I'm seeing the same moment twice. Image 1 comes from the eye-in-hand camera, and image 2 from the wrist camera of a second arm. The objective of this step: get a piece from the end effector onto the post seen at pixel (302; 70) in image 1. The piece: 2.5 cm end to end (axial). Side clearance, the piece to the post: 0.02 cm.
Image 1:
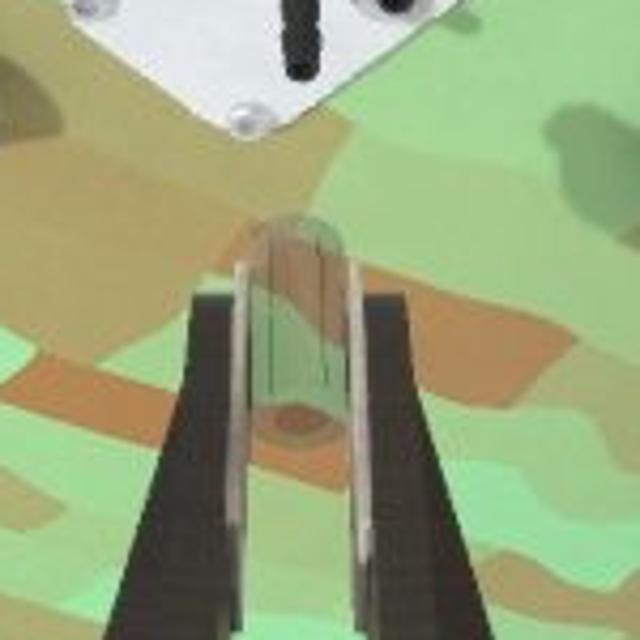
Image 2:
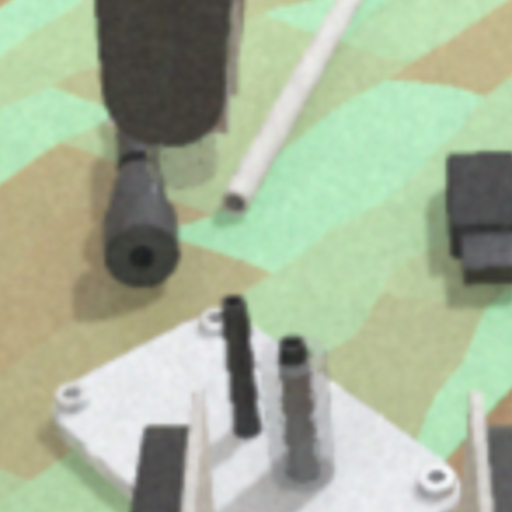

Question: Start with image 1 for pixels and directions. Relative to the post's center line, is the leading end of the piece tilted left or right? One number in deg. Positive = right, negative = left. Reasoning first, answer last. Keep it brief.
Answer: Leading end at (295, 245)
20 mm back along its center line: (298, 382)
If it were straight, that would be at (298, 382)
The difference has a component of 0.0 px left
At about 9.33 px/mm, that's 0.0 / 9.33 = 0.0 mm
Its rear end leans asin(0.0 / 20) = 0° that way
So: 0

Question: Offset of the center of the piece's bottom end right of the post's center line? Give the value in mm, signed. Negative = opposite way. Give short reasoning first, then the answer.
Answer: Leading end at (295, 245), post at (302, 70)
Gap along the axis ≈ 24.3 mm
Pushed straight on, it lands at (291, 105)
Its miss has a component of 11.6 px left
Scale that way ≈ 7.92 px/mm
Offset = 11.6 / 7.92 = 1.5 mm
So: -1.5

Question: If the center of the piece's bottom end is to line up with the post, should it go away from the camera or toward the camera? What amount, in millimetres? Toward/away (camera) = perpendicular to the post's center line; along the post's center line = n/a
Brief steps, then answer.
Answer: Image 1: leading end at (295, 245), post at (302, 70)
Image 2: leading end at (184, 171), post at (233, 301)
Let g be the gap along the axis, d the offset away from image 1's camera, and s the offset to the right in image 1
s ≈ -1.5 mm
In image 1 it looks 20.2 mm out along the axis: 0.65 g + 0.76 d = 20.2
In image 2 it looks -5.5 mm across the axis (right is positive): -0.99 d - 0.16 s = -5.5
Solving: g = 24.3 mm, d = 5.8 mm
So: Toward, 5.8 mm
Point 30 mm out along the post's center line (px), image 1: (308, 246)
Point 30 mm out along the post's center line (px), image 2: (216, 143)
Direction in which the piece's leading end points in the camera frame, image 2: [0.05, 0.78, 0.63]
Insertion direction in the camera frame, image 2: [0.05, 0.78, 0.63]
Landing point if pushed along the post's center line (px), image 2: (199, 296)
